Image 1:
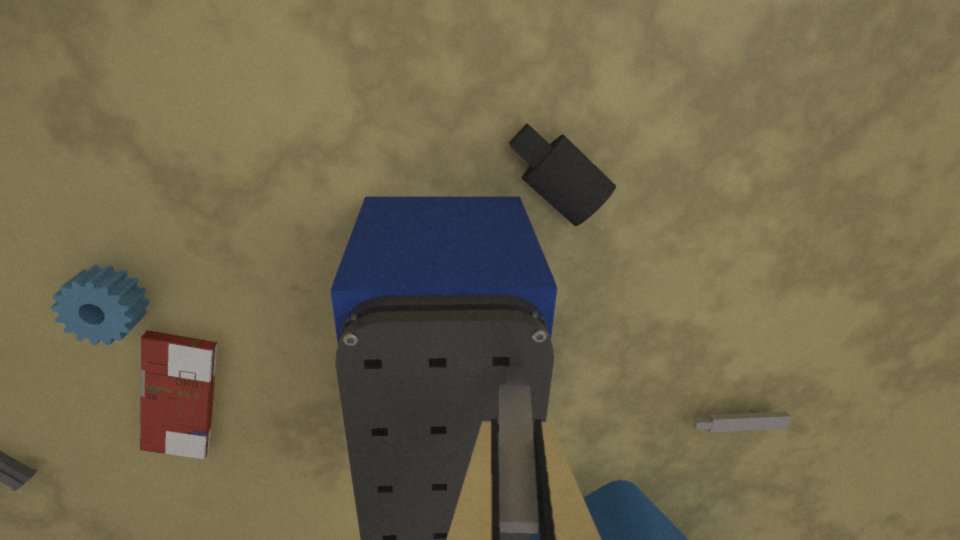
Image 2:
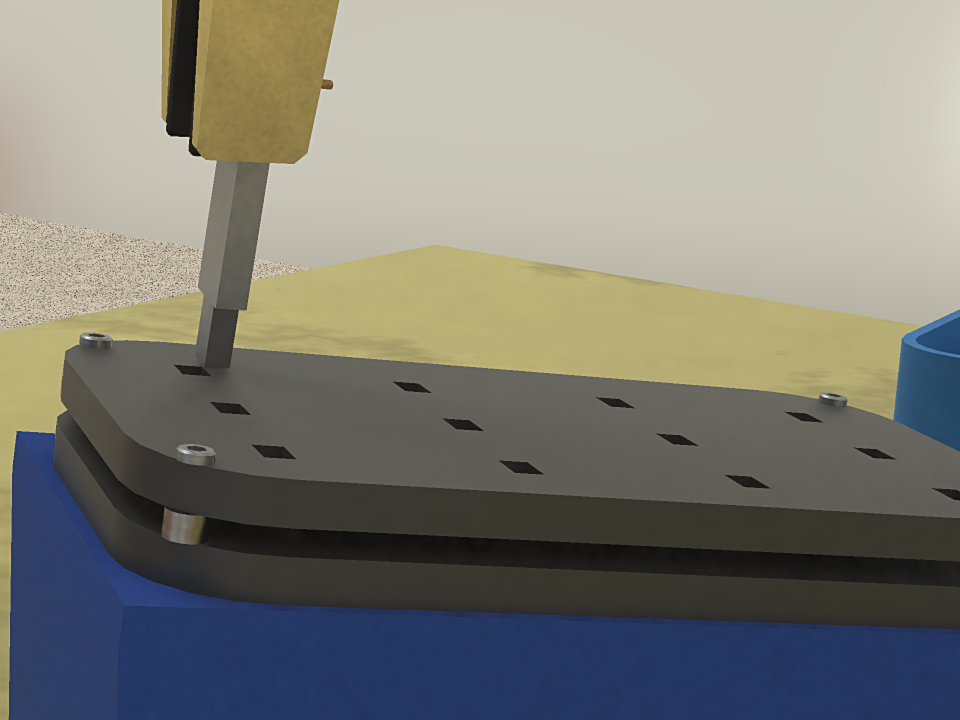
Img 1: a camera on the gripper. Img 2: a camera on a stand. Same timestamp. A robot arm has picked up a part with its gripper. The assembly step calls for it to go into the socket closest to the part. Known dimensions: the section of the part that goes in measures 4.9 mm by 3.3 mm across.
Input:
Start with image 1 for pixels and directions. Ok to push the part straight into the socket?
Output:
Not yet. Tilt the part's back end 5° right, pivoting on its tip. Move the part 3.4 mm left and 4.1 mm towards the camera. Then slide it straight in.
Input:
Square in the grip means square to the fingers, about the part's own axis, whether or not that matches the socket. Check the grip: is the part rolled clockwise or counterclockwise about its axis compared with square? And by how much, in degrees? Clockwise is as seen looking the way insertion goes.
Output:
0°
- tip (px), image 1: (513, 370)
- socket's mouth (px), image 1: (501, 361)
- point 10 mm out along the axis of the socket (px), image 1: (504, 384)
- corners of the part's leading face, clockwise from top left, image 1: (506, 366), (522, 366), (521, 375), (505, 374)
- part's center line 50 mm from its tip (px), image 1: (518, 517)
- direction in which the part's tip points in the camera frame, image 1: [0.03, -0.52, 0.85]
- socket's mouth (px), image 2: (192, 370)
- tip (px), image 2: (212, 362)
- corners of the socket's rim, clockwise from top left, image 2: (173, 364), (201, 366), (211, 376), (182, 374)
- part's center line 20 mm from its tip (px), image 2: (235, 209)
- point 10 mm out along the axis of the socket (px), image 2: (202, 291)
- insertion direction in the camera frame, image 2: [-0.15, 0.97, 0.18]
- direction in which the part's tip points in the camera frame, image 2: [-0.18, 0.95, 0.27]
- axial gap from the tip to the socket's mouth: 0.4 mm
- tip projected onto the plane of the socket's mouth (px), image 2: (211, 365)
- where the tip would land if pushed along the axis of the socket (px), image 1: (513, 369)
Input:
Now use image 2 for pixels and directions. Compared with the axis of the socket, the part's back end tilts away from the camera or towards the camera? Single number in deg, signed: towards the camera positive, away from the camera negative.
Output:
6
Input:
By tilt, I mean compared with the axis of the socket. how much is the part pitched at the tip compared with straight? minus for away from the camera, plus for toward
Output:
-6°
